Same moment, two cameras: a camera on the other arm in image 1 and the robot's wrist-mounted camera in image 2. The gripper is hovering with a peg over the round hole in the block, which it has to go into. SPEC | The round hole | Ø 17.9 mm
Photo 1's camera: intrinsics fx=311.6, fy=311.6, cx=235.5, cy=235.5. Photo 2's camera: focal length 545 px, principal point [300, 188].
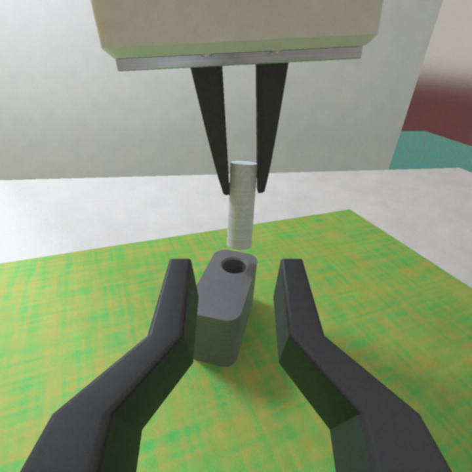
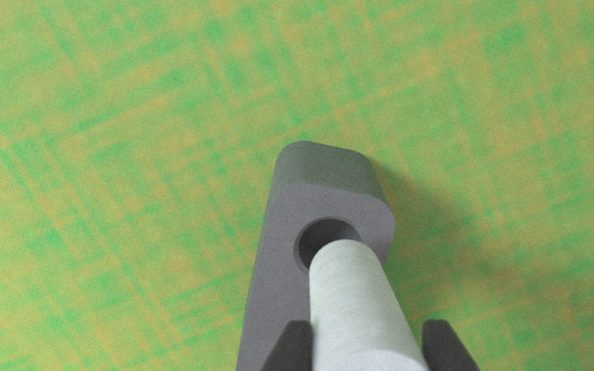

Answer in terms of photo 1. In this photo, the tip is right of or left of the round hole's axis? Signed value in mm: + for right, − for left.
2.5
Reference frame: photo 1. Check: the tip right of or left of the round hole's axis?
right
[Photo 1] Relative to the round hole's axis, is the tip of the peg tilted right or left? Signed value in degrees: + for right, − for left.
1
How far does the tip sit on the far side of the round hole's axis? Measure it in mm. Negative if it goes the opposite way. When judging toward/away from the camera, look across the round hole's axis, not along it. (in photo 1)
1.9
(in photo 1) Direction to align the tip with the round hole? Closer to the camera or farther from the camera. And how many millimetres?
closer, 1.9 mm
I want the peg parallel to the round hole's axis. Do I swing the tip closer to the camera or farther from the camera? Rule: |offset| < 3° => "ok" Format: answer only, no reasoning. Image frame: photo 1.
farther
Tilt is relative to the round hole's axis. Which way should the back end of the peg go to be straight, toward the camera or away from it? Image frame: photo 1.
Toward the camera, by 10°.
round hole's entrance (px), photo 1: [234, 264]
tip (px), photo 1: [239, 245]
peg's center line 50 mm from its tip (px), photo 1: [243, 175]
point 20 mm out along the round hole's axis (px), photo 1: [235, 242]
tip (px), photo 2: [345, 274]
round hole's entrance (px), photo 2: [330, 250]
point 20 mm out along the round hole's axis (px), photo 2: [335, 288]
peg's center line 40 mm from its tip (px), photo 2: [363, 349]
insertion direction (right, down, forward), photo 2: [-0.01, -0.35, 0.94]
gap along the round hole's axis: 16.5 mm
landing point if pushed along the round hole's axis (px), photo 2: [340, 244]
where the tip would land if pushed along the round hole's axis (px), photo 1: [237, 263]
